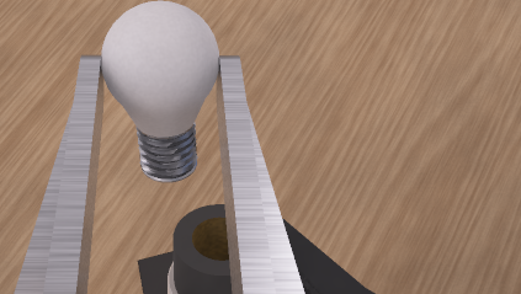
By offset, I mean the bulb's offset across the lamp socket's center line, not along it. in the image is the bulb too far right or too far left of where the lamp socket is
too far left
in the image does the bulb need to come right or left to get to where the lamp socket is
right
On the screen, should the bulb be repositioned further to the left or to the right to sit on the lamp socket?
It should be repositioned further to the right.
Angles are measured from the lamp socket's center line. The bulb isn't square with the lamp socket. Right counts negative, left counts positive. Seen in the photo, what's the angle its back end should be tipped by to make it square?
-3°
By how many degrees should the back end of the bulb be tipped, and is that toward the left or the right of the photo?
3°, toward the right.
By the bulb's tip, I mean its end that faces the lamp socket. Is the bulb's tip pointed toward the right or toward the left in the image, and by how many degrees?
Toward the right, 3°
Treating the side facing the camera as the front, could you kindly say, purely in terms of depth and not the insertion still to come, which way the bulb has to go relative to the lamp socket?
Toward the back
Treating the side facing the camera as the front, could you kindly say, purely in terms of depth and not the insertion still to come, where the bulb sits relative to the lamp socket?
In front of it
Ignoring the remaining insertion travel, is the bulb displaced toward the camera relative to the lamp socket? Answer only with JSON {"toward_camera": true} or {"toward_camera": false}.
{"toward_camera": true}
